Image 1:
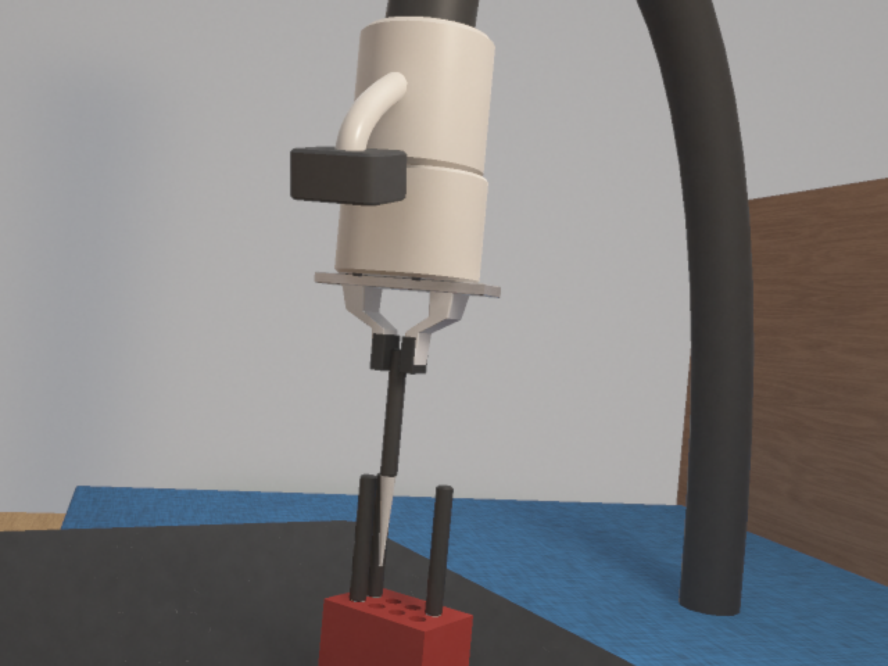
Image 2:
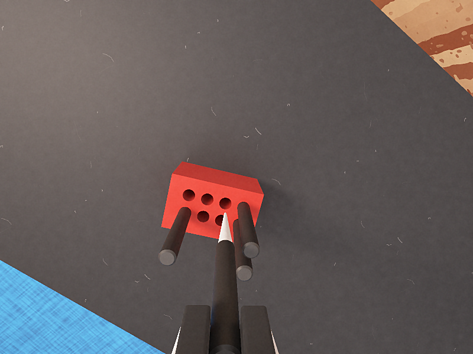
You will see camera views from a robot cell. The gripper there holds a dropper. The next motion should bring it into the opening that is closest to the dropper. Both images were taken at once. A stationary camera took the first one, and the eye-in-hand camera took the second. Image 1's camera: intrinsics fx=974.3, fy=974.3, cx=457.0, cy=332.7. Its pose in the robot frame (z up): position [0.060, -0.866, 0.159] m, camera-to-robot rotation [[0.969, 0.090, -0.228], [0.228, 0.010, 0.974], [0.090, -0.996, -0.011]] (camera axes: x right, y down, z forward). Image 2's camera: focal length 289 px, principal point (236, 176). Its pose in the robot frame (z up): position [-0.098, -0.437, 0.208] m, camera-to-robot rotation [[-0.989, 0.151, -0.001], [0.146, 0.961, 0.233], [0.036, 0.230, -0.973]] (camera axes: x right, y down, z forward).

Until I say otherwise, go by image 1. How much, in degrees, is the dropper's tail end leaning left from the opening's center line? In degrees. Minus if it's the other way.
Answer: 0
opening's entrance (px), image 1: (377, 606)
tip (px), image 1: (380, 565)
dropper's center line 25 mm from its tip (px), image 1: (384, 519)
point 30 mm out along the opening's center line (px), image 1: (382, 549)
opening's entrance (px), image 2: (225, 203)
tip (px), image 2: (225, 213)
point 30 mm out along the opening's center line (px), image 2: (225, 218)
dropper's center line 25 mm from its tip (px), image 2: (225, 228)
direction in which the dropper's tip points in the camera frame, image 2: [-0.04, -0.23, 0.97]
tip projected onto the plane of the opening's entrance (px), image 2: (225, 203)
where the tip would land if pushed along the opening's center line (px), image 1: (377, 606)
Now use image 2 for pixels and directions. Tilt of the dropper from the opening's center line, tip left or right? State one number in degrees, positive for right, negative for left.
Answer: 0
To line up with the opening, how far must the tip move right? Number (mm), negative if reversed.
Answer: 0.0
